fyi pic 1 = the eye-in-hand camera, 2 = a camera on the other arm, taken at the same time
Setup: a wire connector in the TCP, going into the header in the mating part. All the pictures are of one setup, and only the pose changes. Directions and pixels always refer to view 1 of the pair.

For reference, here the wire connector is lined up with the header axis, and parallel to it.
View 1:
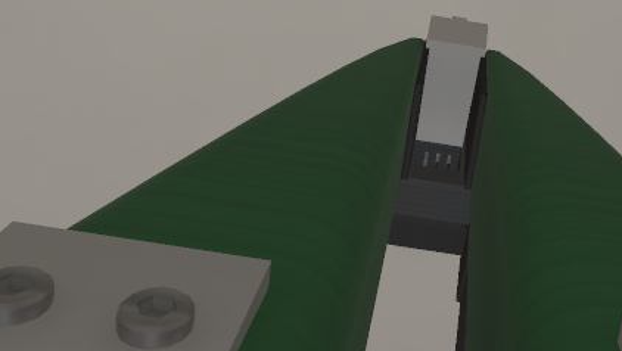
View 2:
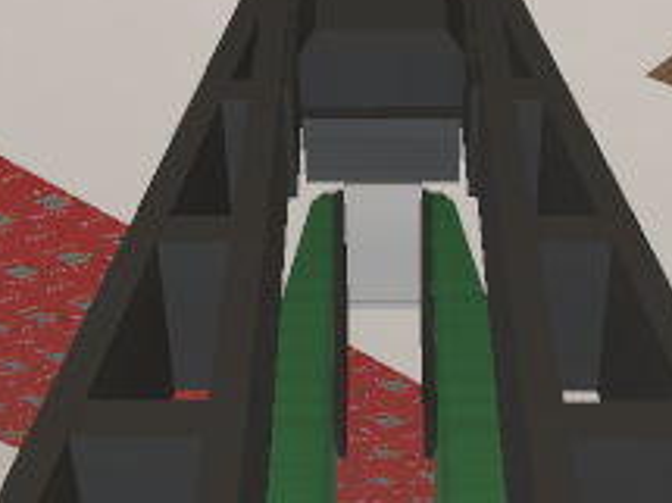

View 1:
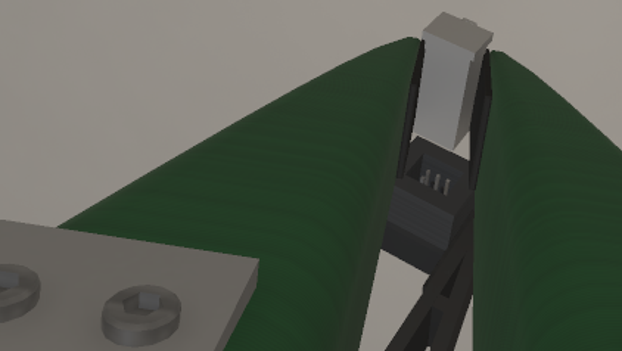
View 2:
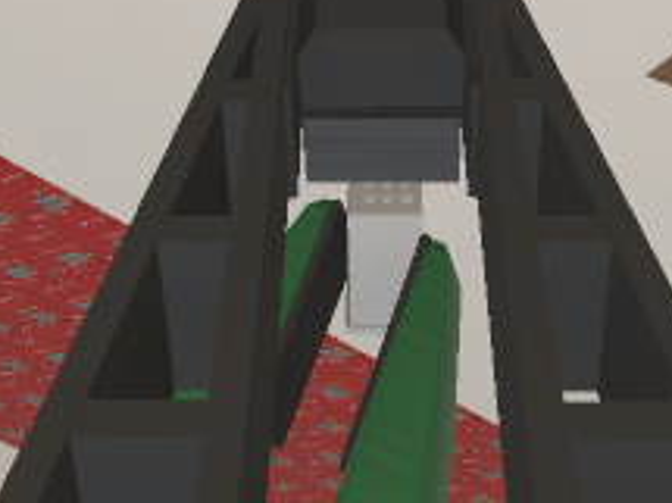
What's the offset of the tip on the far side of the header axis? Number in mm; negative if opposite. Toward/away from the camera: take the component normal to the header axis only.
0.1
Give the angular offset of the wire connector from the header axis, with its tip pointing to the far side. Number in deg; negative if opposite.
0.2
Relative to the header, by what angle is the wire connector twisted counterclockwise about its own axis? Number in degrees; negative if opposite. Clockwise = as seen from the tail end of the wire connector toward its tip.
0.0
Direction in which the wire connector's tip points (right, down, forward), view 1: [-0.14, 0.80, 0.58]

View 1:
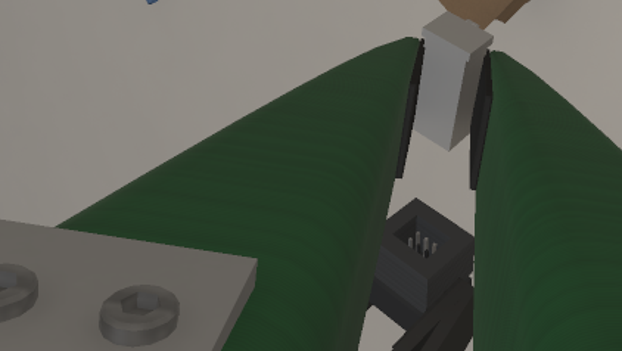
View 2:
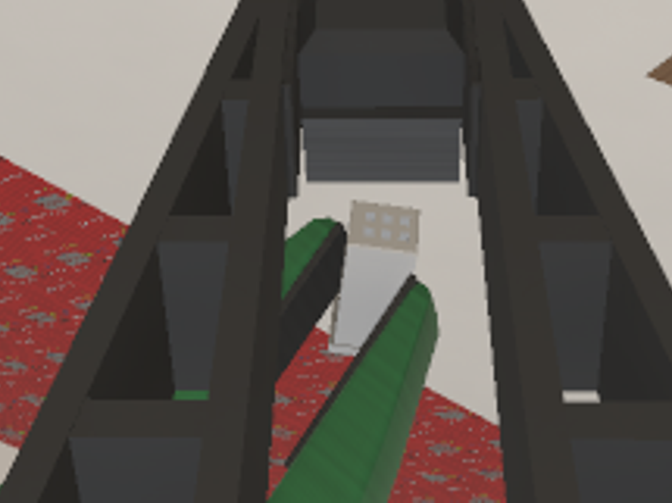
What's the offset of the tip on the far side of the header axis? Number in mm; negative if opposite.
3.9
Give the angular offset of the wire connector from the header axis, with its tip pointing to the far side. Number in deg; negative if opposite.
3.9
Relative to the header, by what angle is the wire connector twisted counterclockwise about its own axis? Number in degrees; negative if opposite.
4.7
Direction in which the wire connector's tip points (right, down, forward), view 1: [-0.14, 0.80, 0.58]

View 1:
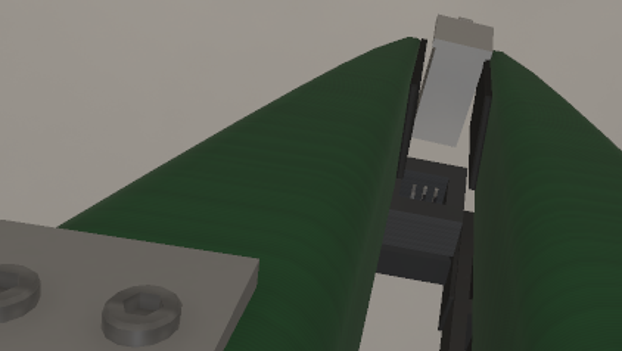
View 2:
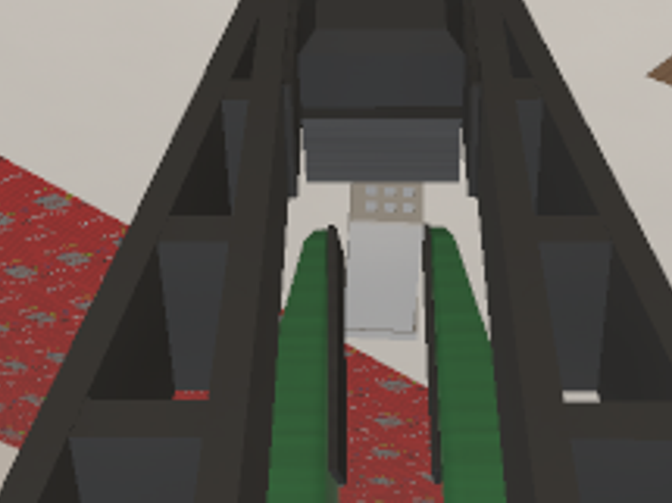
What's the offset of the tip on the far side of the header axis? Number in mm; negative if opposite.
1.2
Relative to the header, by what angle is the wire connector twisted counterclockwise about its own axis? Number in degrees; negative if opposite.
0.9
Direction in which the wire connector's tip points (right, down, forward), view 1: [-0.24, 0.78, 0.57]

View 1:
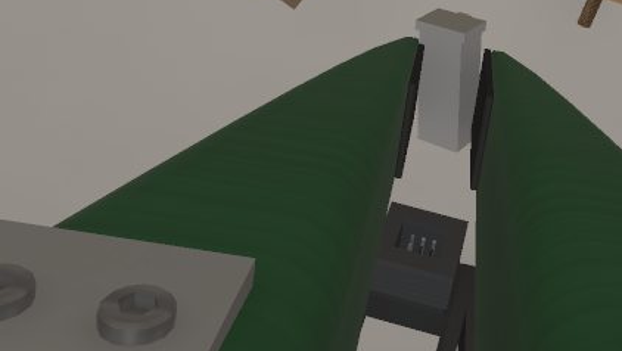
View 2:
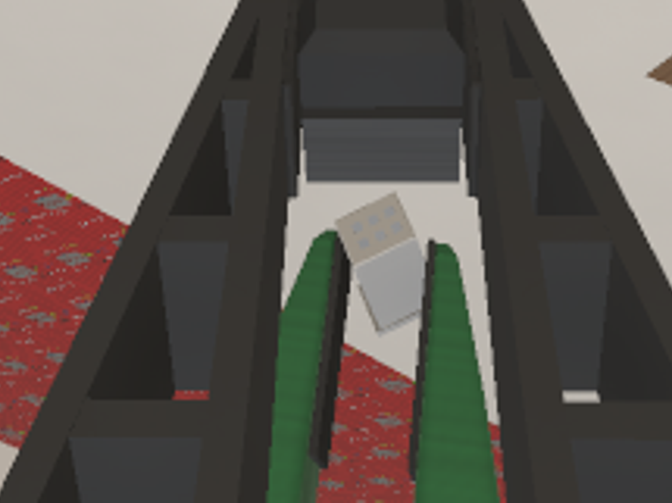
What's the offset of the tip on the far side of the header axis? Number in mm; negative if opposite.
4.6
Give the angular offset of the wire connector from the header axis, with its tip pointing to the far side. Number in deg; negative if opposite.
-13.7
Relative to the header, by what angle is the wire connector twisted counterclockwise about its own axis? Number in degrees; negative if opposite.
-21.7
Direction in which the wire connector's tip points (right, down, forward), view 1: [-0.03, 0.92, 0.38]

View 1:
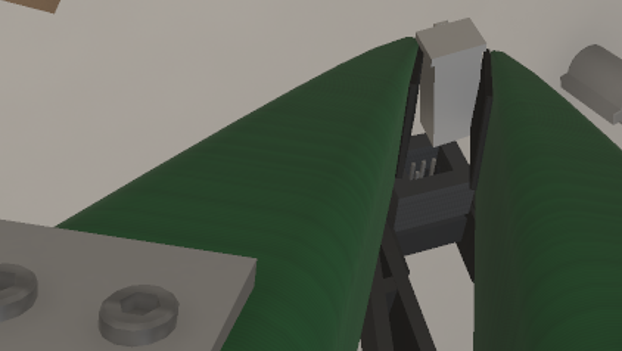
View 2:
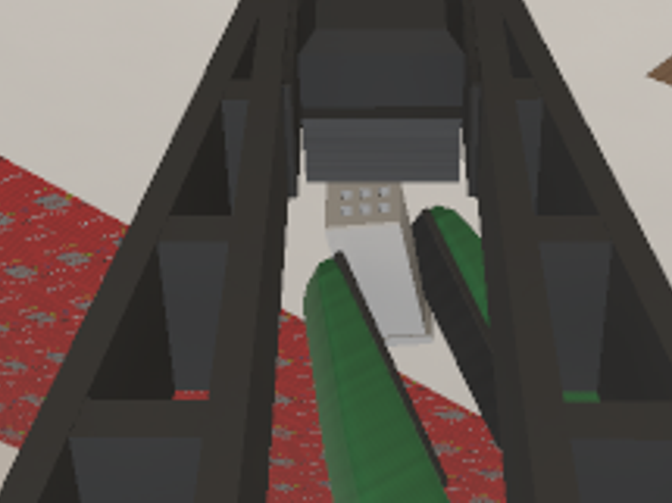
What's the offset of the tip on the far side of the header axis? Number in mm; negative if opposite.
-0.4
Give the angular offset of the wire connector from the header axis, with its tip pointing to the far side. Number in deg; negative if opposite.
4.8
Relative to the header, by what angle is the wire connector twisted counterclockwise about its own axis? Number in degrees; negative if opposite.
0.5
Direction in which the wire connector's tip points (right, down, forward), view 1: [-0.03, 0.74, 0.67]
